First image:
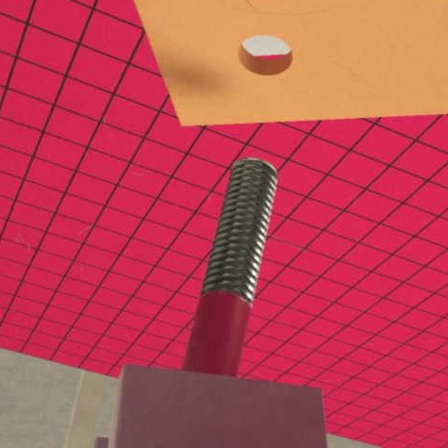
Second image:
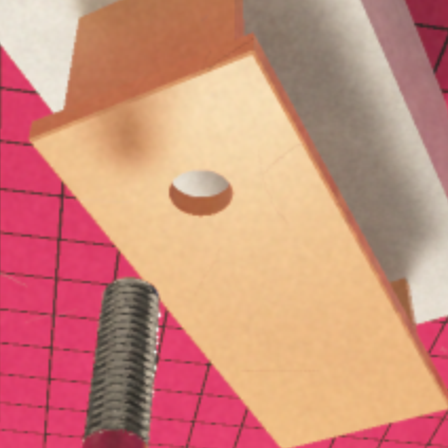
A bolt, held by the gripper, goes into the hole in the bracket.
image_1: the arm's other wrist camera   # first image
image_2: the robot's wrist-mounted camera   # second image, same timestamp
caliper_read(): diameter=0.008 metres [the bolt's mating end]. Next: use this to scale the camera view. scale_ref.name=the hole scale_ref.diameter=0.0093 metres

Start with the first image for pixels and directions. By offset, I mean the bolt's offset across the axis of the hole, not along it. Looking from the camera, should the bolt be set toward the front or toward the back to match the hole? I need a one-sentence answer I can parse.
It should be set toward the front.

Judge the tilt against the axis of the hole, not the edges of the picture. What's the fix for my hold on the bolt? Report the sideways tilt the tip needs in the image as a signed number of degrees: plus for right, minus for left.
-4°

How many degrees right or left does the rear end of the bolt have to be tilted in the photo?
4° right.
